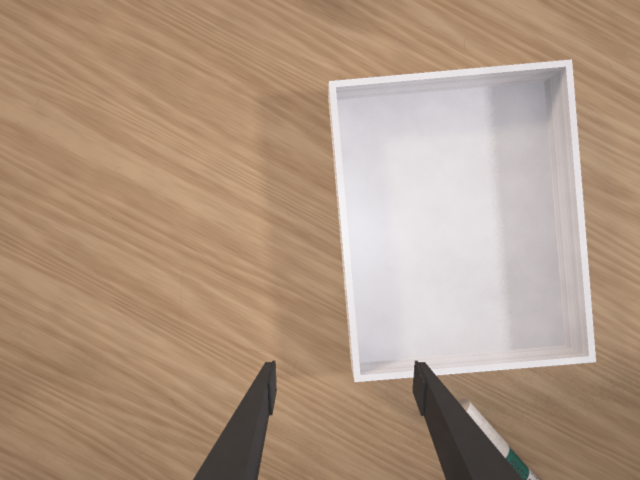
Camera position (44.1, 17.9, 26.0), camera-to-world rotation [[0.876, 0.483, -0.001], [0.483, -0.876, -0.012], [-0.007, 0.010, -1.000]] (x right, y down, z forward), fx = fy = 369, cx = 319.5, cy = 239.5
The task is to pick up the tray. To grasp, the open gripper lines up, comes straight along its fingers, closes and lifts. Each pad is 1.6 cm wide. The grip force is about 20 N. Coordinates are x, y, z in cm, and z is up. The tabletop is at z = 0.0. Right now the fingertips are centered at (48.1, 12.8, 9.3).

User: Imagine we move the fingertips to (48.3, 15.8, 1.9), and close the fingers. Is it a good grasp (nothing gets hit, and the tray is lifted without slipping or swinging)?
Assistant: Yes

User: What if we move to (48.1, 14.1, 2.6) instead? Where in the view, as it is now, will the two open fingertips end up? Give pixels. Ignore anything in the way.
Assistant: (299, 318) and (396, 318)

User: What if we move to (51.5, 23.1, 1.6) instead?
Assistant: (411, 220) and (506, 220)

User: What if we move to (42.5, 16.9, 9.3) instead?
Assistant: (212, 238) and (349, 237)

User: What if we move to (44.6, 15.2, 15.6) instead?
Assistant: (180, 327) and (400, 327)
